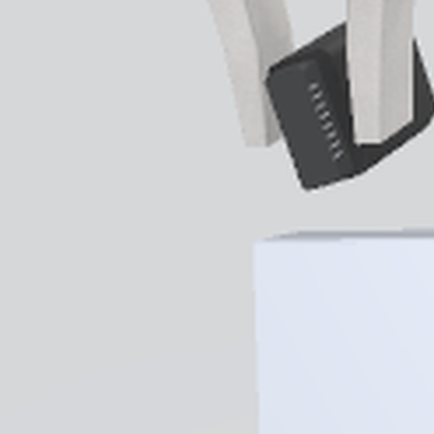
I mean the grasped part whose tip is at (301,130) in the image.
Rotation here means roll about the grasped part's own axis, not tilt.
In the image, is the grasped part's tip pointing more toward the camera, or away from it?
toward
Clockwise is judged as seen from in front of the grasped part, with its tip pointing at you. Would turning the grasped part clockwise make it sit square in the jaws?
yes
